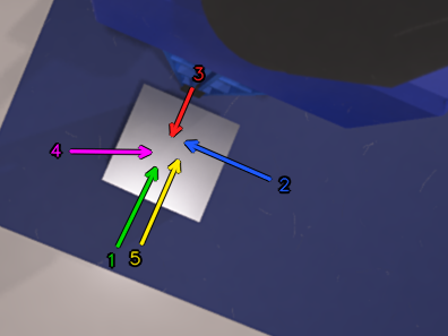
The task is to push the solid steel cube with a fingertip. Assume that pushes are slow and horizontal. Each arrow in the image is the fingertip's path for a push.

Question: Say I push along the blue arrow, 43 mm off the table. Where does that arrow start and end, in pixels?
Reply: From (269, 178) to (186, 142)

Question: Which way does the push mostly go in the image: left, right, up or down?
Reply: left

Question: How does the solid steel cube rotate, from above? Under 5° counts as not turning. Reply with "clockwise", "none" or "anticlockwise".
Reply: anticlockwise
